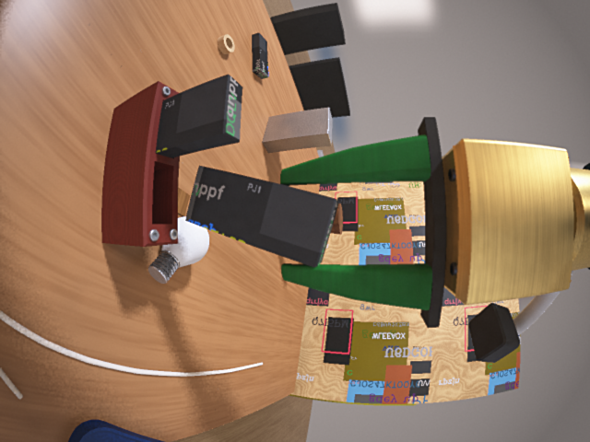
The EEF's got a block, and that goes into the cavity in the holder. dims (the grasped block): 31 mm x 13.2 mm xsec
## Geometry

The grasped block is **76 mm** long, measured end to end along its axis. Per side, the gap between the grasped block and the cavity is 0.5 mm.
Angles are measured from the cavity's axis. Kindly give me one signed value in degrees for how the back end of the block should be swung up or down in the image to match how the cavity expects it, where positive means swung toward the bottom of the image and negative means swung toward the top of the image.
-18°
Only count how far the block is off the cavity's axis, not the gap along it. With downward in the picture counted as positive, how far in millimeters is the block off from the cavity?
+2.9 mm
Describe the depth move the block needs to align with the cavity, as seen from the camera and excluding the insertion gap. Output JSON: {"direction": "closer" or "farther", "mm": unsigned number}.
{"direction": "closer", "mm": 18.8}
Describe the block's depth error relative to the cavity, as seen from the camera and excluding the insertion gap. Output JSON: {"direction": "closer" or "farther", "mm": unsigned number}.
{"direction": "farther", "mm": 18.8}
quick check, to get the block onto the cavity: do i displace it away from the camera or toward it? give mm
toward the camera, 18.8 mm
